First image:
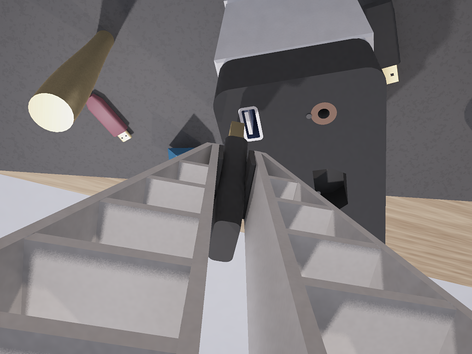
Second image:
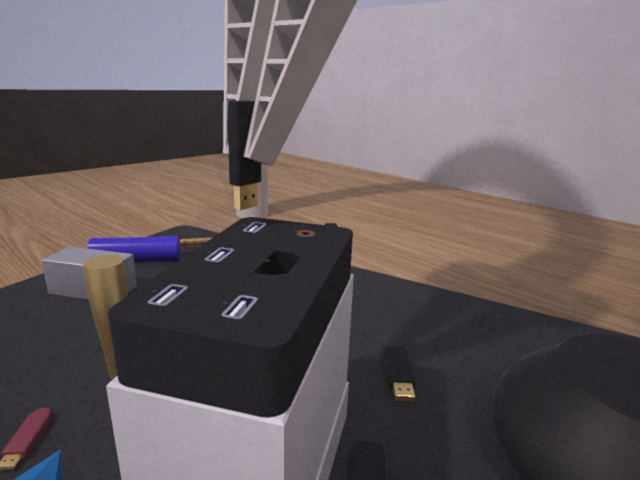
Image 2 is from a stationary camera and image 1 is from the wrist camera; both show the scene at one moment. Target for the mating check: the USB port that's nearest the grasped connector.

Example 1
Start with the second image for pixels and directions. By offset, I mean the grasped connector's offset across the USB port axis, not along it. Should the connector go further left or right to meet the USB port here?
right

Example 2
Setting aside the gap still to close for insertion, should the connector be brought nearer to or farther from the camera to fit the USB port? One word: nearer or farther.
nearer
